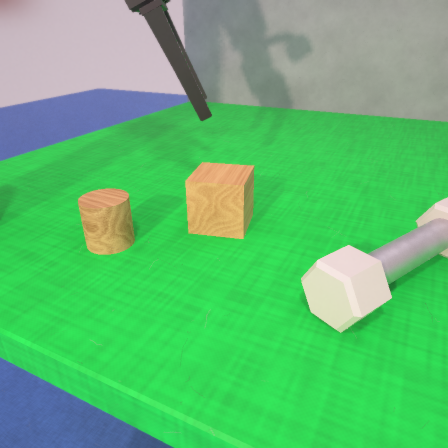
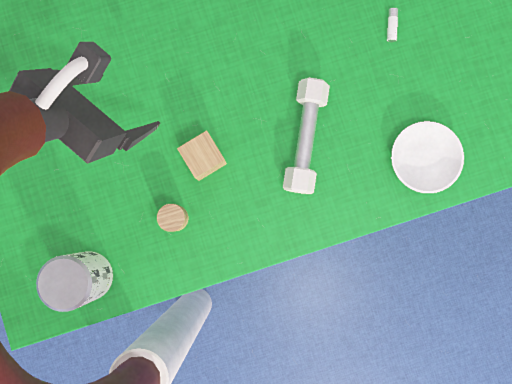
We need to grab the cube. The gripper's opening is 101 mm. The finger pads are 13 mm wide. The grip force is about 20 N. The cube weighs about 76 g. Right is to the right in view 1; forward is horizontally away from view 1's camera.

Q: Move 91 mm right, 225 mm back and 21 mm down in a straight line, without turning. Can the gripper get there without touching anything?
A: Yes.
